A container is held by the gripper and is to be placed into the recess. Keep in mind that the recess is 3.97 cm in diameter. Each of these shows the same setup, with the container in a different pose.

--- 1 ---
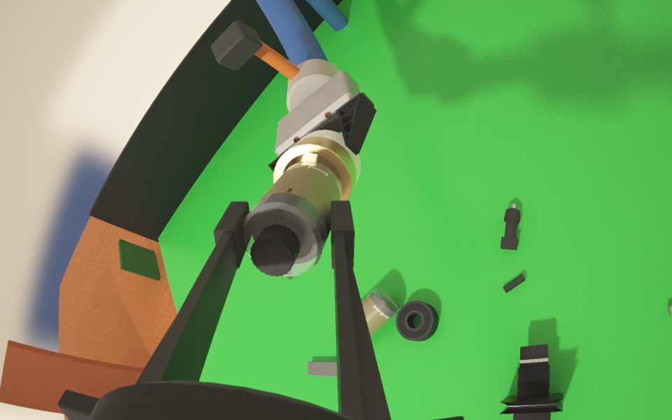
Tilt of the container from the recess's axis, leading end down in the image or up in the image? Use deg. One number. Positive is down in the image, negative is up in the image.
0

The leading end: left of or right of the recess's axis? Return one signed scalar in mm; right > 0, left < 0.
3.0

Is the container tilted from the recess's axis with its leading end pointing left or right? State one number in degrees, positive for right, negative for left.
-3

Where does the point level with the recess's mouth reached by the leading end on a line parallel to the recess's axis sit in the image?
x=315, y=183

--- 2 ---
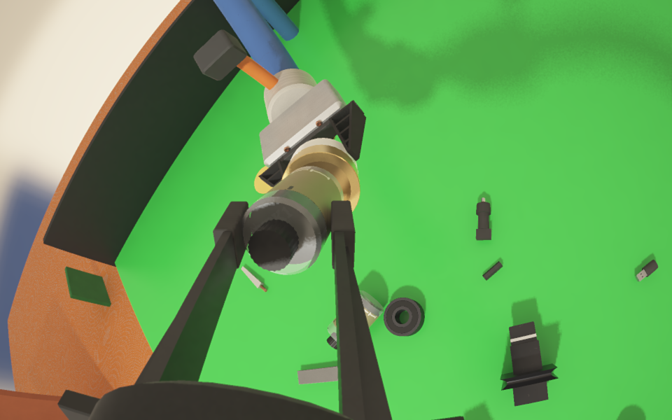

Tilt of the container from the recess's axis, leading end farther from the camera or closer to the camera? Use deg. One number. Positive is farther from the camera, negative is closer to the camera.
2

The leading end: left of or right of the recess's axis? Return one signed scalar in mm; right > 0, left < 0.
-4.0

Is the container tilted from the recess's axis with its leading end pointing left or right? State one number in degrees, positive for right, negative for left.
10

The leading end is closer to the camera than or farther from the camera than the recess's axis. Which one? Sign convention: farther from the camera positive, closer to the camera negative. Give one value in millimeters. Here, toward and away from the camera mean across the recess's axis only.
-1.3

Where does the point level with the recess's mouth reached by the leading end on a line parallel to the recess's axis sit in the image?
x=314, y=187

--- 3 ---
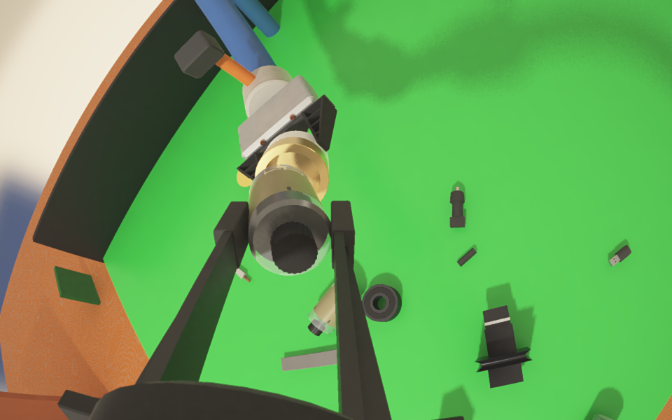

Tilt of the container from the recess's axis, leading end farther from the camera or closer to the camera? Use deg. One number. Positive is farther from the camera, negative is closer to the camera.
6

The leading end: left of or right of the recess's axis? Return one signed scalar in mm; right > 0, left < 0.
-4.2

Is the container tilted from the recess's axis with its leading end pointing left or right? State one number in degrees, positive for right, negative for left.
-10

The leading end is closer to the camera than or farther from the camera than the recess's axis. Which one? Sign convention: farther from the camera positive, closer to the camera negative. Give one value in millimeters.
-0.9

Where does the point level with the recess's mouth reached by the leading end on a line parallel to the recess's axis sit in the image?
x=286, y=177

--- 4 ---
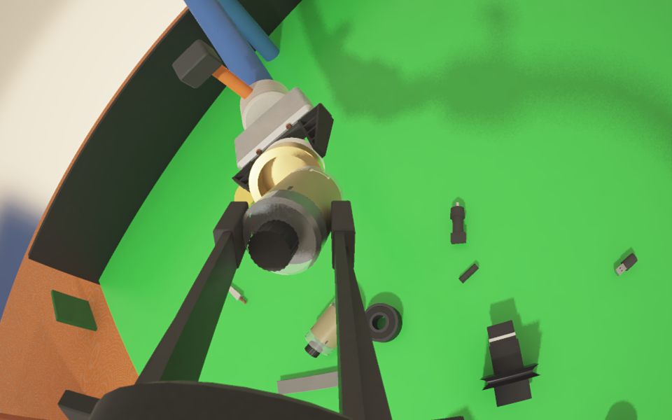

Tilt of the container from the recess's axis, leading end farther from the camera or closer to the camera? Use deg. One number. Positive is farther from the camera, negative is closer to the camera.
-4

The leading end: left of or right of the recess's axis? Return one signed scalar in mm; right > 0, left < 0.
18.3

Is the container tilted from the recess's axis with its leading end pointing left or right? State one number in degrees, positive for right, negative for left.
11

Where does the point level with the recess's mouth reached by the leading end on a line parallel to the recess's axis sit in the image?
x=314, y=185
